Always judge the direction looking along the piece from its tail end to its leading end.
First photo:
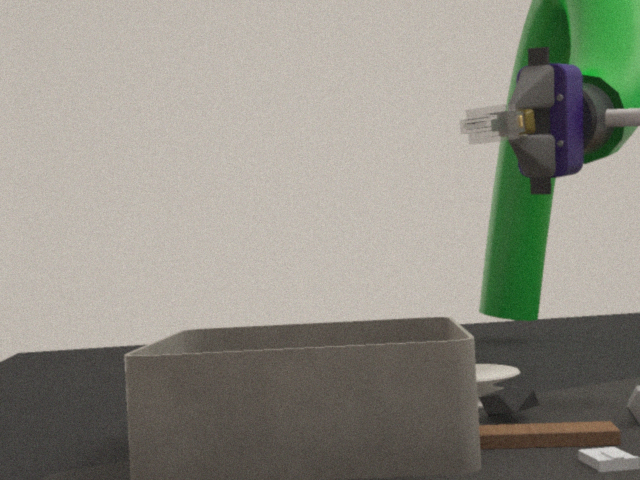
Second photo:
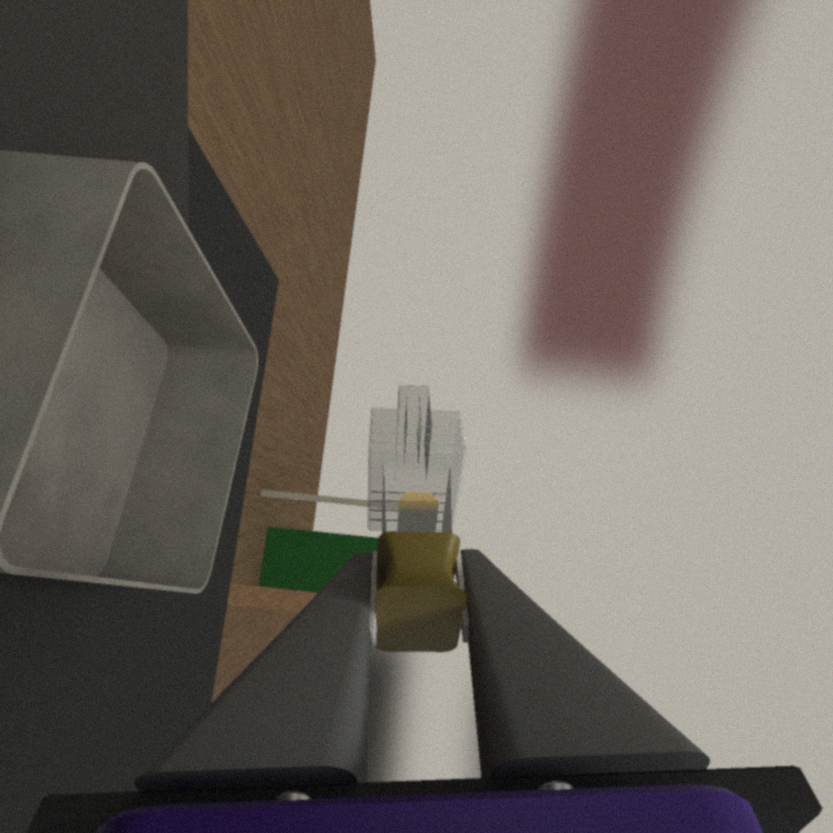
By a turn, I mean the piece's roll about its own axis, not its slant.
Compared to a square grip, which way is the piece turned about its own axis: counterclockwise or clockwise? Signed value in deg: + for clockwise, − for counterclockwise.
+5
